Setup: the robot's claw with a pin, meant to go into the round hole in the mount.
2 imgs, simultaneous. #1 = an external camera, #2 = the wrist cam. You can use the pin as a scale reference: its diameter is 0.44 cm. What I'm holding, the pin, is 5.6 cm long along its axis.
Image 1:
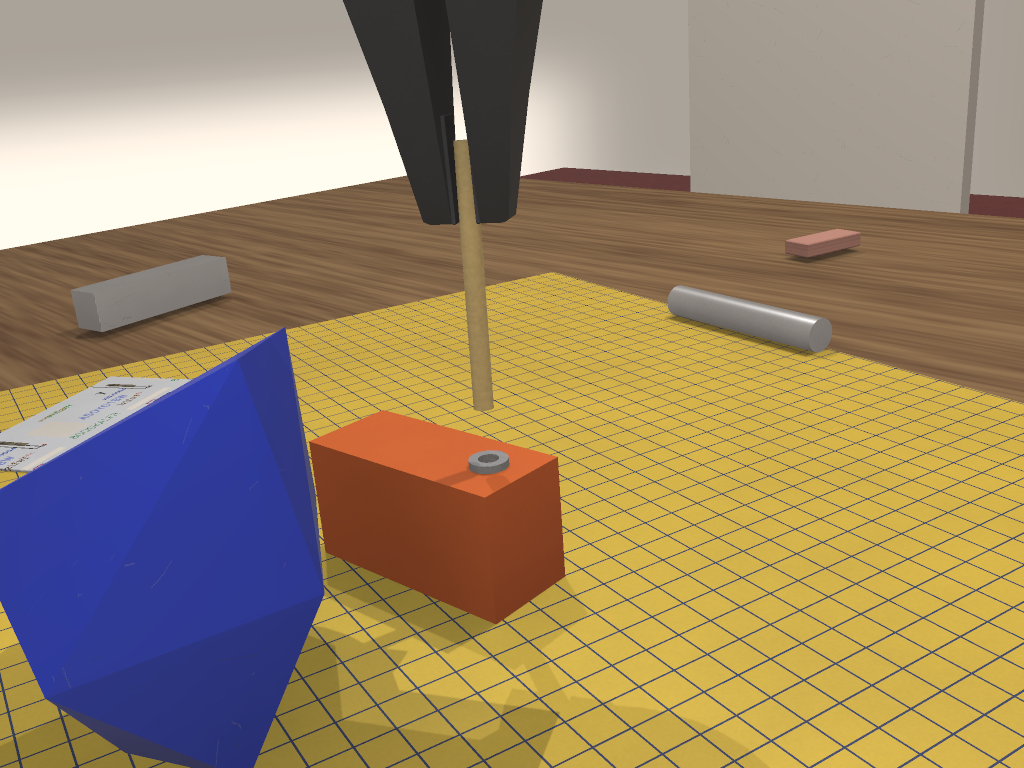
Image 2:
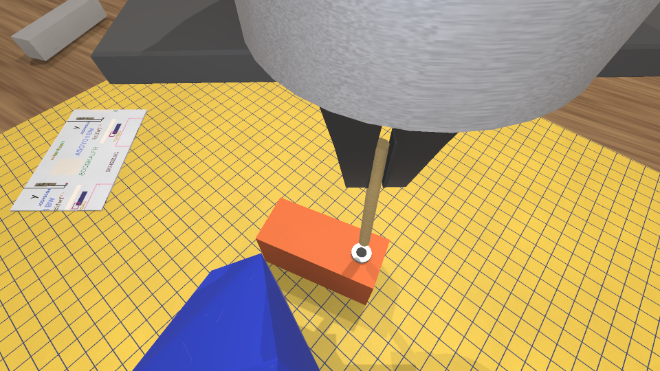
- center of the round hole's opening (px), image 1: (488, 458)
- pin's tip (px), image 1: (483, 408)
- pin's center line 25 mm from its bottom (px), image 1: (475, 293)
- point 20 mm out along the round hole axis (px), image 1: (480, 372)
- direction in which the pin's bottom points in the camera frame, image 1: [0.06, 0.97, 0.25]
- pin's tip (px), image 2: (364, 241)
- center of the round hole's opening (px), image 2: (361, 252)
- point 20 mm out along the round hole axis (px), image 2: (366, 233)
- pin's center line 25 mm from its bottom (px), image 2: (370, 207)
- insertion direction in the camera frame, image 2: [0.00, 0.56, 0.83]
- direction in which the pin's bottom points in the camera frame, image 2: [0.01, 0.63, 0.78]
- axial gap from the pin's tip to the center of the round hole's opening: 12 mm
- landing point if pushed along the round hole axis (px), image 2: (361, 252)
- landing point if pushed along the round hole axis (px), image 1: (488, 458)

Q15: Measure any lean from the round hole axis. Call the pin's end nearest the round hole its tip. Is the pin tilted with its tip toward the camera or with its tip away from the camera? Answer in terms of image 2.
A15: It's tilted 4° with its tip toward the camera.

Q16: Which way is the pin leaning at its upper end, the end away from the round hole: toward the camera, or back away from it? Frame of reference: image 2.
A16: Back away from it

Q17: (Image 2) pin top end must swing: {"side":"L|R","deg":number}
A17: {"side":"R","deg":2}

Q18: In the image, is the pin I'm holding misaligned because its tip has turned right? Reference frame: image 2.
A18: Yes
